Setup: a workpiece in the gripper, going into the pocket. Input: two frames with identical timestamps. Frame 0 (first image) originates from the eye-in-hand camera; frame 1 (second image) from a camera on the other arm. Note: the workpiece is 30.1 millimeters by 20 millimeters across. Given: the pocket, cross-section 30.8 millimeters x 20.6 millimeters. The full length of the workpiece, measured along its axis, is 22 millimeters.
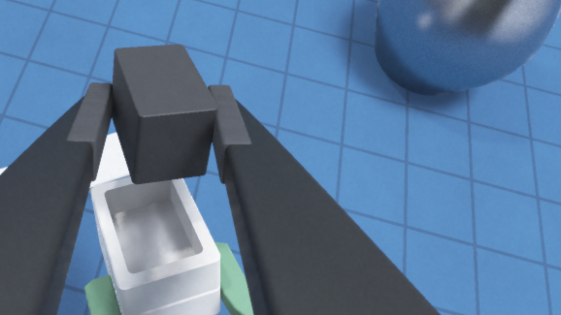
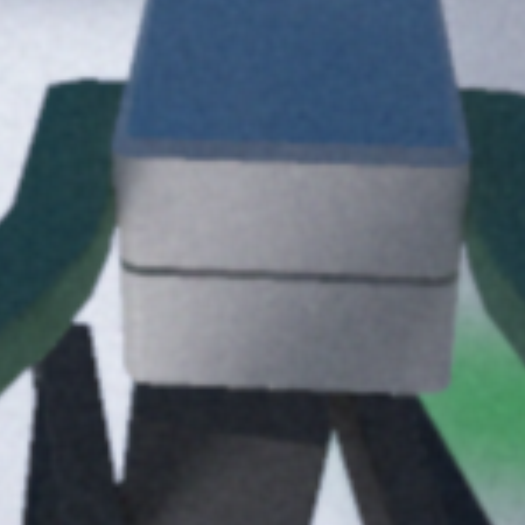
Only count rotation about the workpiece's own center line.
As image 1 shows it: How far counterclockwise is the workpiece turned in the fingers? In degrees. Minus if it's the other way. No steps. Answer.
16.0
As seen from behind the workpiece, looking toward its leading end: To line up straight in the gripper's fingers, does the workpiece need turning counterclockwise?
no
